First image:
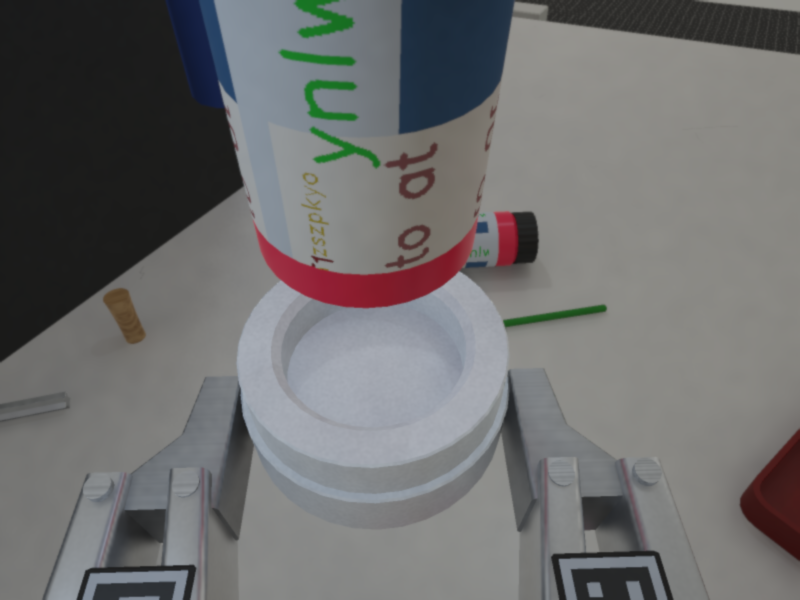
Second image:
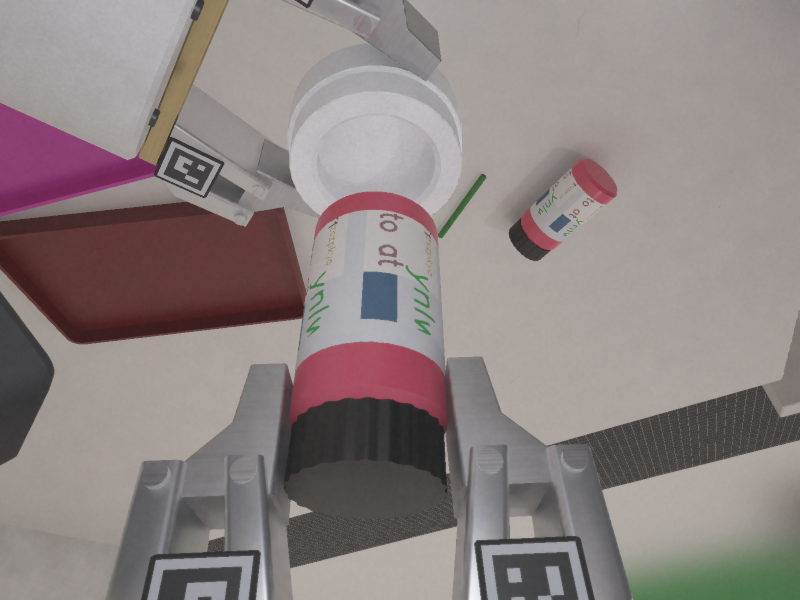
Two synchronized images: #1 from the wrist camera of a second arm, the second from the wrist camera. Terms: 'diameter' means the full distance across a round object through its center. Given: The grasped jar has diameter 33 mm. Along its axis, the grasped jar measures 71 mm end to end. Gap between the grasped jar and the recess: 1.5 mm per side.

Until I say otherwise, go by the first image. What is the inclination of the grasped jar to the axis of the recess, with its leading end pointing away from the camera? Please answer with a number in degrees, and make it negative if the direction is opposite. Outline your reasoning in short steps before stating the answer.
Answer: Leading end at (367,234)
30 mm back along its center line: (361,43)
If it were straight, that would be at (355,38)
The difference has a component of 4.7 px closer to the camera
At about 3.74 px/mm, that's 4.7 / 3.74 = 1.3 mm
Its rear end leans asin(1.3 / 30) = 2° that way, so its leading end points farther from the camera
Answer: 2
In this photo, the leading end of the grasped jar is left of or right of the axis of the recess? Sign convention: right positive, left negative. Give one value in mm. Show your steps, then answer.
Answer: Leading end at (367,234), recess at (373,339)
Gap along the axis ≈ 27.0 mm
Pushed straight in, it lands at (374,340)
Its miss has a component of 0.8 px right
Scale that way ≈ 5.21 px/mm
Offset = 0.8 / 5.21 = 0.2 mm
Answer: 0.2
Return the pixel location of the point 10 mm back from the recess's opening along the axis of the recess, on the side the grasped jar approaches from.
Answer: (371,305)
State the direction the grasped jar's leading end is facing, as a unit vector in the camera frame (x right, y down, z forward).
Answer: [-0.02, 0.64, 0.77]
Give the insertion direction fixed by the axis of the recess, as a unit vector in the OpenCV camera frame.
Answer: [0.00, 0.67, 0.74]
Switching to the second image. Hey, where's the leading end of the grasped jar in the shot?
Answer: (376,233)
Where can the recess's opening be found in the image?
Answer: (376,170)
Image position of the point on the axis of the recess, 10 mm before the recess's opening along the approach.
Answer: (377,192)
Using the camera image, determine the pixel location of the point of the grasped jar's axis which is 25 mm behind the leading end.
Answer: (373,305)
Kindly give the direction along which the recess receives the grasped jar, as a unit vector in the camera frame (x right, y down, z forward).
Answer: [-0.04, -0.78, 0.63]
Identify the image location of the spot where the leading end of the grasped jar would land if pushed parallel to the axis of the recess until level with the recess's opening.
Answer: (375,170)
